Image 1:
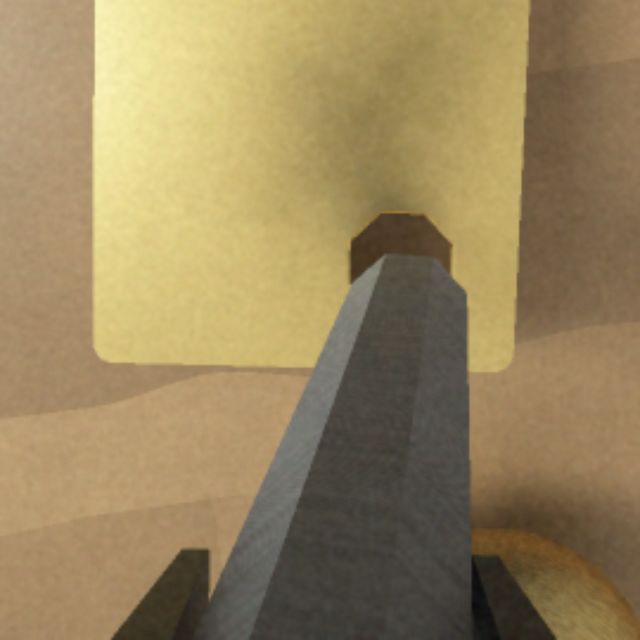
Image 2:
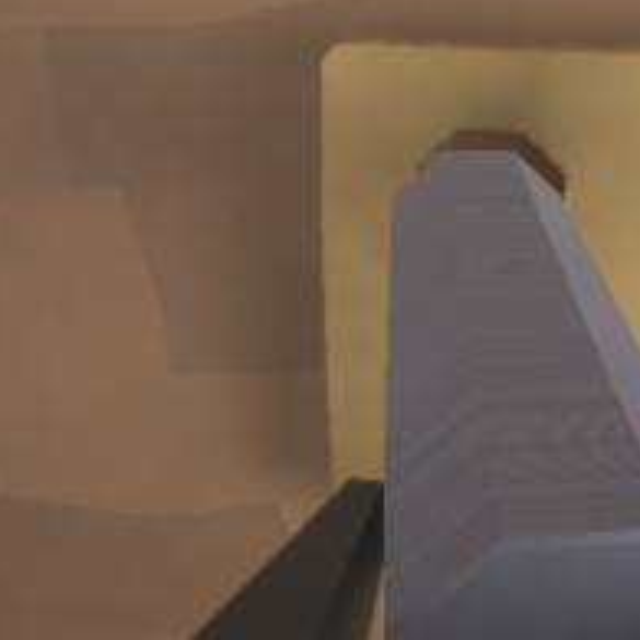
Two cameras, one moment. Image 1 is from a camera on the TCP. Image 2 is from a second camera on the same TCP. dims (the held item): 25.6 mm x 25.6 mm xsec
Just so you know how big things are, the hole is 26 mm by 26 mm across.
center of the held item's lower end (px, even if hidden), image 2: (476, 228)
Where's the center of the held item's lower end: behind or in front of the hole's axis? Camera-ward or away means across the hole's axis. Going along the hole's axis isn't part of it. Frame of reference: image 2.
in front
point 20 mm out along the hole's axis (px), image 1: (406, 295)
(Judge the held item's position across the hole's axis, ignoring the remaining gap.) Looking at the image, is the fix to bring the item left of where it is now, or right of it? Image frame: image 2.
The fix is to bring it right.
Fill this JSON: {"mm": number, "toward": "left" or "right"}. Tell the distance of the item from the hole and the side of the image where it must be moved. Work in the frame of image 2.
{"mm": 0.9, "toward": "right"}
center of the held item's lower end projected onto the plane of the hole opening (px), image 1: (401, 275)
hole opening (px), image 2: (489, 204)
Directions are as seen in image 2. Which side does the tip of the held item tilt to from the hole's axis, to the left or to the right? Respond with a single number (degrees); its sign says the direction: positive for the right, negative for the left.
-8.7
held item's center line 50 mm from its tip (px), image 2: (507, 368)
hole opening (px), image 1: (400, 264)
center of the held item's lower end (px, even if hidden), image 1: (408, 310)
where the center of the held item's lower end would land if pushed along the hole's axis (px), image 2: (488, 189)
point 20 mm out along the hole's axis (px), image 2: (479, 239)
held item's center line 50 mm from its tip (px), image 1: (382, 441)
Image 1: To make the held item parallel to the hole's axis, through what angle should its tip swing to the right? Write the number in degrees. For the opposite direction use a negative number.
-8.6
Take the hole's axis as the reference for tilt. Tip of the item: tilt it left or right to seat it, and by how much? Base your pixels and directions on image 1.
Left by 8.6°
